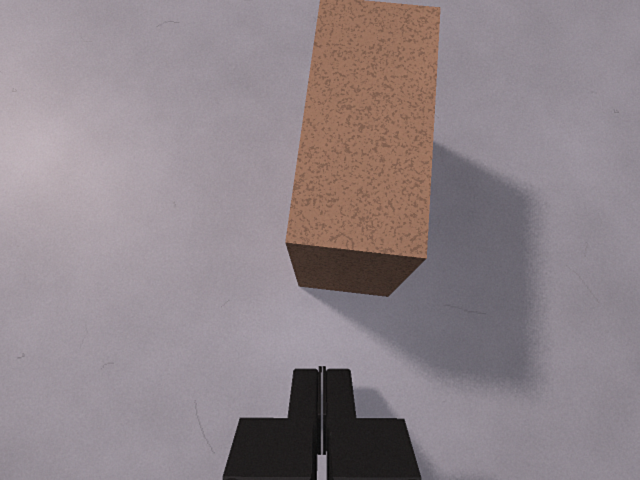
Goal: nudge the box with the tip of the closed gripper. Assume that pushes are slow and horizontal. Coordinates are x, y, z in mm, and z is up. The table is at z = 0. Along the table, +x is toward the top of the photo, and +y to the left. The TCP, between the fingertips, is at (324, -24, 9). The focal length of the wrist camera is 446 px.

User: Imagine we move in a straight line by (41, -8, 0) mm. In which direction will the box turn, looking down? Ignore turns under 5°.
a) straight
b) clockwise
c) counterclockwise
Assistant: a
